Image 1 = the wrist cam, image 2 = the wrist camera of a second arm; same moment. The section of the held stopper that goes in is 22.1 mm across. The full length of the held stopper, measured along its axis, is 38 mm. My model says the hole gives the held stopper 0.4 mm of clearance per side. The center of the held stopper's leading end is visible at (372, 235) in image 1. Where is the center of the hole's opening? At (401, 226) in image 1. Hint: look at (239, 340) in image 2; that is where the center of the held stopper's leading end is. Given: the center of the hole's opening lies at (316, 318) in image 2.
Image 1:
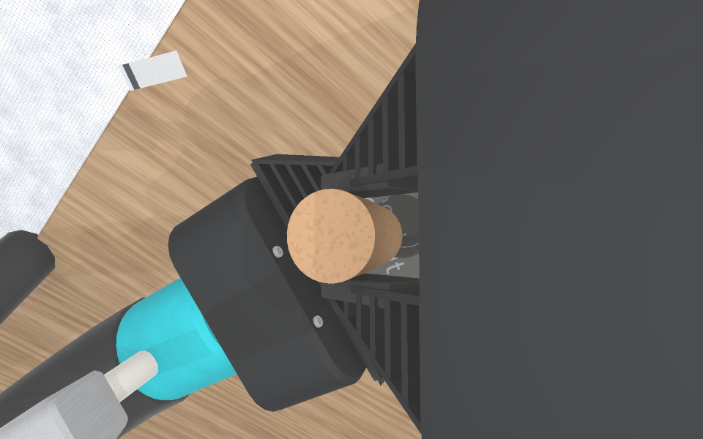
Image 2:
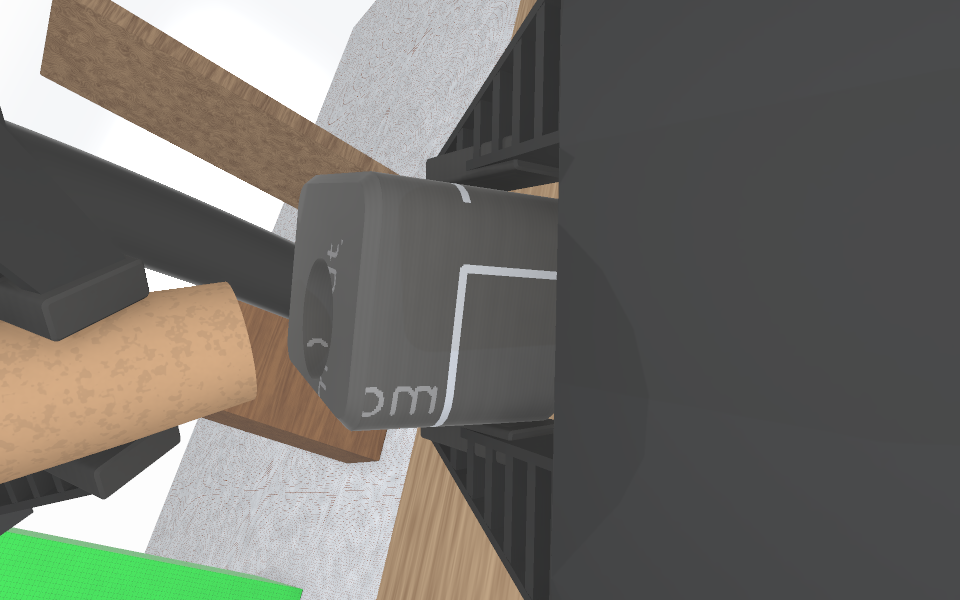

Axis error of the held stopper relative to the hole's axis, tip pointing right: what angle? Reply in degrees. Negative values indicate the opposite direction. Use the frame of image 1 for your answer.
9
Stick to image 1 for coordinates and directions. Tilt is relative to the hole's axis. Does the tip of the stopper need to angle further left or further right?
Further left
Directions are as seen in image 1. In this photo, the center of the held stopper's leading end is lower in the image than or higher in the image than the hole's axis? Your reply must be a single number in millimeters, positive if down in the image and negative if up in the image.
0.4
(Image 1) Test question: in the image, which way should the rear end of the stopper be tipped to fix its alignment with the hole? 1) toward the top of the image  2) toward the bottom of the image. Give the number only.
2
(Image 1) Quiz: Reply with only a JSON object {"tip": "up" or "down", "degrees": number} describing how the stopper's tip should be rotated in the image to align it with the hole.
{"tip": "up", "degrees": 12}
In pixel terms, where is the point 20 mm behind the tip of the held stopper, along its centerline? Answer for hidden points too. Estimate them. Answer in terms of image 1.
(352, 235)
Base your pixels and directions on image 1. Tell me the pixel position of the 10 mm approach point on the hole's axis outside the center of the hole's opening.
(399, 232)
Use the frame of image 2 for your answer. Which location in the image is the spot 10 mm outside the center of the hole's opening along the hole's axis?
(260, 316)
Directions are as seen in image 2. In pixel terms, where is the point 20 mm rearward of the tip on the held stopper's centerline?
(100, 373)
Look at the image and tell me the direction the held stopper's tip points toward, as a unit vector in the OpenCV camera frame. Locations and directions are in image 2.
[0.84, -0.21, 0.50]
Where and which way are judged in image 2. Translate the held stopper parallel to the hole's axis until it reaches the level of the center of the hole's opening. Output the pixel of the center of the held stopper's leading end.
(325, 342)
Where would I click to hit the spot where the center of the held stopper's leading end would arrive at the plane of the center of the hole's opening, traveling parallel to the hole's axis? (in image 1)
(377, 227)
